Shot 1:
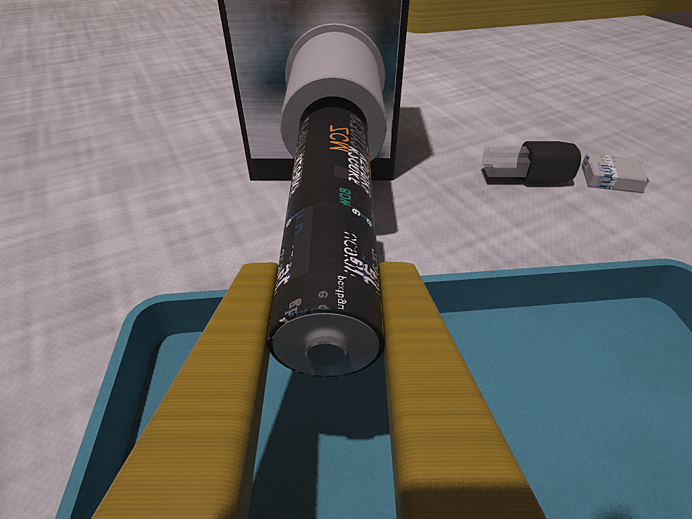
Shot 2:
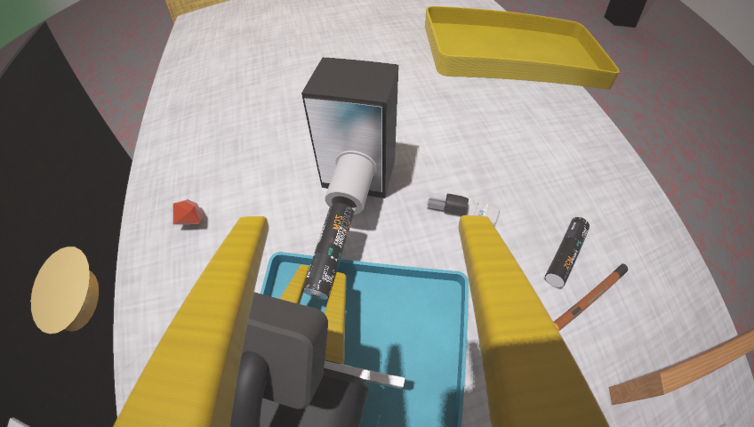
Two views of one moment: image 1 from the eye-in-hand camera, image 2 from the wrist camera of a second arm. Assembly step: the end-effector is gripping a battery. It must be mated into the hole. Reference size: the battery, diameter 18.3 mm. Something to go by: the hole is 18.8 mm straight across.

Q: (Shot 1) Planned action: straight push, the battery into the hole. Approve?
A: Yes. It's lined up and straight, so push it straight in.
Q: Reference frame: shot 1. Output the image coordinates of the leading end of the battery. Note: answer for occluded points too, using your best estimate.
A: (333, 139)
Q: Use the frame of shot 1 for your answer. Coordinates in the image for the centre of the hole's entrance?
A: (333, 130)
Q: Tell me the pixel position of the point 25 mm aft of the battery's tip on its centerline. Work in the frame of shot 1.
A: (331, 195)
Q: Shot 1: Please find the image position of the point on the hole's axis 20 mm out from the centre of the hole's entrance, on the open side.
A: (332, 170)
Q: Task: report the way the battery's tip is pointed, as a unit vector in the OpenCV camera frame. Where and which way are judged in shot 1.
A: [0.00, -0.69, 0.72]
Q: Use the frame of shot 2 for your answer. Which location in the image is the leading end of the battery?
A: (342, 209)
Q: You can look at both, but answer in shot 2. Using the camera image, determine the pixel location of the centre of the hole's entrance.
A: (343, 204)
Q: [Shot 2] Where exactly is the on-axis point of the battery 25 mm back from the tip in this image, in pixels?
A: (332, 240)
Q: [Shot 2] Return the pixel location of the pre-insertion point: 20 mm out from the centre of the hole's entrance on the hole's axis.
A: (336, 227)
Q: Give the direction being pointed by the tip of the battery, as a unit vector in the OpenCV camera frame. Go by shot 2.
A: [0.21, -0.83, 0.51]
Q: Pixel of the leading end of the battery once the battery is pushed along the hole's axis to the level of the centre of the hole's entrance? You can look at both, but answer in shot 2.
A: (343, 204)
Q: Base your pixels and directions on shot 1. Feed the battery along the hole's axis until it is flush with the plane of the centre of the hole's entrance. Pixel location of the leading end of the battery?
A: (333, 130)
